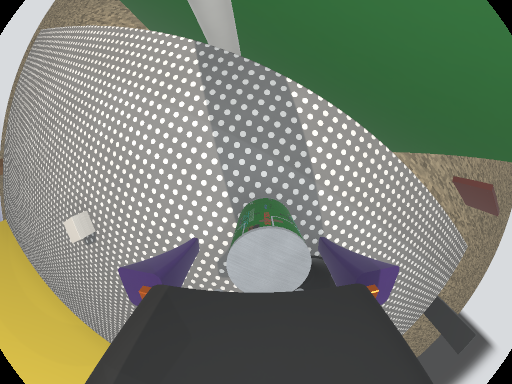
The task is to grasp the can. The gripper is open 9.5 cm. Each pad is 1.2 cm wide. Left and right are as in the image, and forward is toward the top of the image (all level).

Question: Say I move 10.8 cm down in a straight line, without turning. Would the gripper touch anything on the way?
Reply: Yes
